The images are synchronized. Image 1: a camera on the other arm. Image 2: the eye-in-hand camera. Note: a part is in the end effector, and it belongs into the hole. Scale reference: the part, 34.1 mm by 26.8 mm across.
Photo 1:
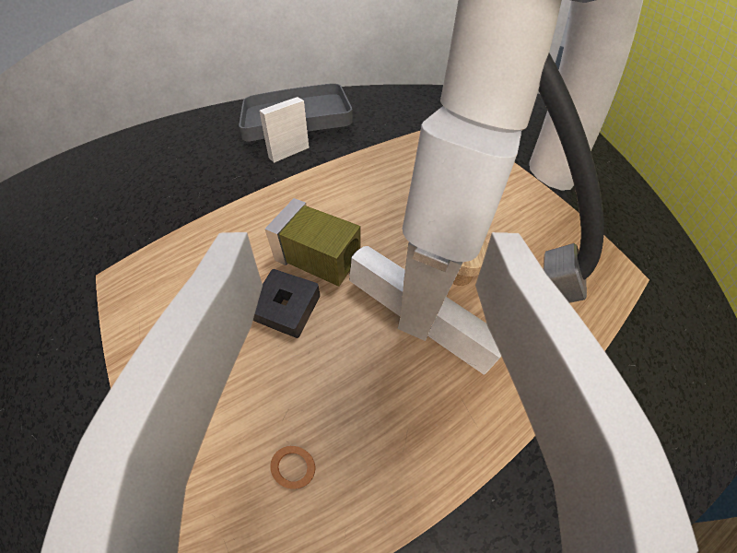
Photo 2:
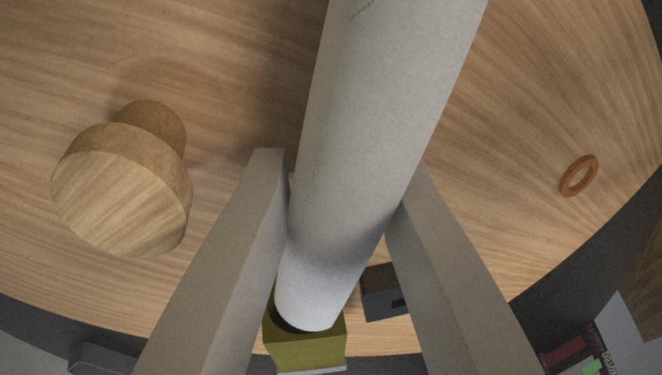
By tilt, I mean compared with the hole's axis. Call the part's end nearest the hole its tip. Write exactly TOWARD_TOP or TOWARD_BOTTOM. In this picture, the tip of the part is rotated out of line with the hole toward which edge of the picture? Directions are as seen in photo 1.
TOWARD_TOP
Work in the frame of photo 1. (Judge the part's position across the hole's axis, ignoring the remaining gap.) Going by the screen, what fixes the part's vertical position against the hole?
Bring it higher
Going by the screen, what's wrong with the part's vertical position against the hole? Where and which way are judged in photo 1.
It's low
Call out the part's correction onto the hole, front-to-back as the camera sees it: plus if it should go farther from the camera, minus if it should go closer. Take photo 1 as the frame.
+5.6 mm
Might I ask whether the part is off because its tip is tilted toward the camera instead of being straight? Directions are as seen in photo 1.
No
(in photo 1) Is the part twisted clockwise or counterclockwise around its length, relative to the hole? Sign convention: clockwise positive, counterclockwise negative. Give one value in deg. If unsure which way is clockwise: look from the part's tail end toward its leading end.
+8
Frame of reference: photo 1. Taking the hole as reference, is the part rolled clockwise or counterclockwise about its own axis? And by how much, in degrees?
clockwise, 8 deg
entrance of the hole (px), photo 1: (349, 256)
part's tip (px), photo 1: (357, 263)
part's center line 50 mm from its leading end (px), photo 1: (405, 295)
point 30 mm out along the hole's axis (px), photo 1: (380, 269)
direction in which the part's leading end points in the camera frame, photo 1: [-0.77, -0.52, 0.36]
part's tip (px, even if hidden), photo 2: (310, 298)
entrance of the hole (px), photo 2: (300, 302)
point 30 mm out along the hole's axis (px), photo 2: (295, 272)
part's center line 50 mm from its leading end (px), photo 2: (334, 232)
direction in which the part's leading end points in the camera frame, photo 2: [-0.21, 0.72, 0.66]
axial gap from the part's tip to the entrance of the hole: 10.1 mm
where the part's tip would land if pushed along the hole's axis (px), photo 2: (311, 307)
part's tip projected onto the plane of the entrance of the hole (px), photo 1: (346, 258)
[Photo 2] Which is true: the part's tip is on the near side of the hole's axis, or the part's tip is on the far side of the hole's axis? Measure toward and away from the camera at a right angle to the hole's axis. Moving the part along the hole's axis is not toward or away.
near side
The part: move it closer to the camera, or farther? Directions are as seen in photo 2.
Farther
